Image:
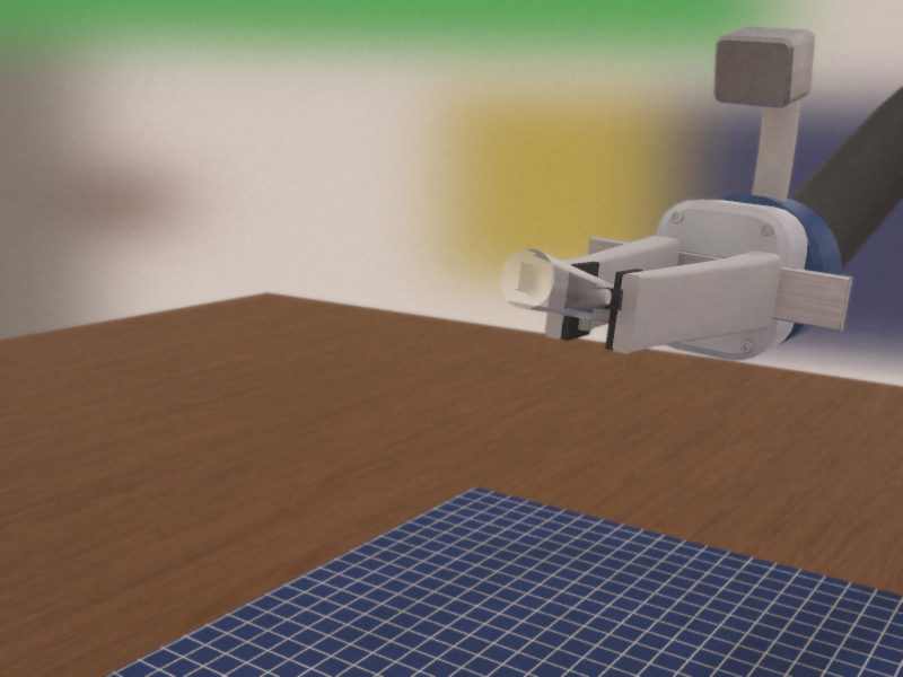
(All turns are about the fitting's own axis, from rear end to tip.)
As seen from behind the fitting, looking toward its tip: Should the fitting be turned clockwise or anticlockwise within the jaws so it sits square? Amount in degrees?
Anticlockwise, 6 degrees
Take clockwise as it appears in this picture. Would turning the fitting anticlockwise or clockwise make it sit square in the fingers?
Clockwise
